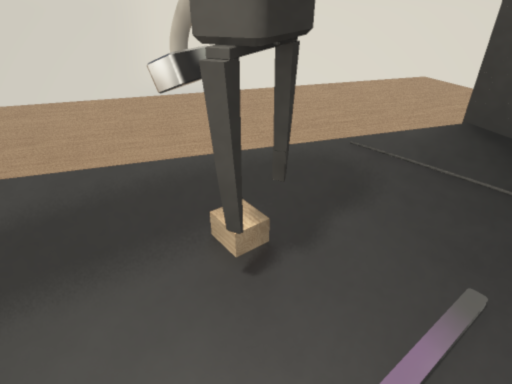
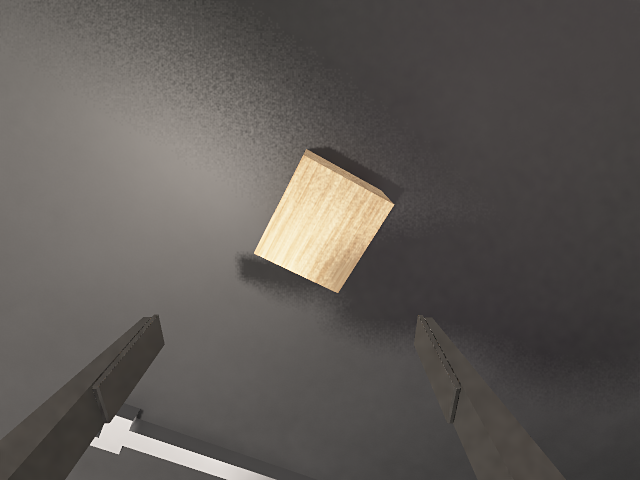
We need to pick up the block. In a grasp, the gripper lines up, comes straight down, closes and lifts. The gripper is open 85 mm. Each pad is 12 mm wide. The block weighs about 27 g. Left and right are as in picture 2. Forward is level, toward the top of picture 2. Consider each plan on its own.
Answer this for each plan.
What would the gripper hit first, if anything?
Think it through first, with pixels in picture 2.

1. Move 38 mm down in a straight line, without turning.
Path of the gripper's tip: (289, 329) to (296, 277)
Height above the table: 54 mm to 16 mm
Nothing is in the way.
Answer: Nothing

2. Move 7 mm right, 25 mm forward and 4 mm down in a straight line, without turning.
Path of the gripper's tip: (289, 329) to (308, 256)
Height above the table: 54 mm to 50 mm
Nothing is in the way.
Answer: Nothing
